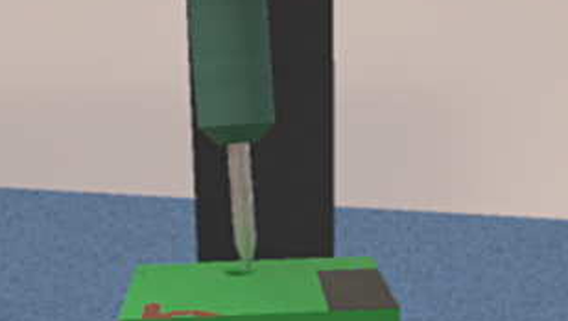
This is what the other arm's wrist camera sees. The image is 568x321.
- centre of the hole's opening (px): [240, 271]
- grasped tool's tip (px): [247, 272]
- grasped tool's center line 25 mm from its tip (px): [230, 43]
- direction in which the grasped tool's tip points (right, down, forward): [0.07, 0.97, 0.24]

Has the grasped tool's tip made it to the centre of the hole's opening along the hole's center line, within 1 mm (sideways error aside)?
yes
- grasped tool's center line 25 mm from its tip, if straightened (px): [238, 42]
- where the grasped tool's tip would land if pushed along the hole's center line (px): [247, 273]
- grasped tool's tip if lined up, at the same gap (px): [240, 270]

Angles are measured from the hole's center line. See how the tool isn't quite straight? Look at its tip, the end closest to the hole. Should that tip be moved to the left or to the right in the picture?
Left

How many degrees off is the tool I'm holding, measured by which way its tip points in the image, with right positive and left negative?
2.0°

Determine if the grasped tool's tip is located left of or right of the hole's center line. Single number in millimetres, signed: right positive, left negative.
0.8

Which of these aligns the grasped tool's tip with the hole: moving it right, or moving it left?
left

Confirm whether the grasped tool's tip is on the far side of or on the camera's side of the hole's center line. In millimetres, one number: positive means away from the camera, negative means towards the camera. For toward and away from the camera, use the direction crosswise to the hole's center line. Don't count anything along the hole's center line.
-1.2

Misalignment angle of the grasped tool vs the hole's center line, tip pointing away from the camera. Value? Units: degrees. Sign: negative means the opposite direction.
-5.7

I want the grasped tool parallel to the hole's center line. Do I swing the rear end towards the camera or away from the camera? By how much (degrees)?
towards, 5.7 degrees
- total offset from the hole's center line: 1.4 mm
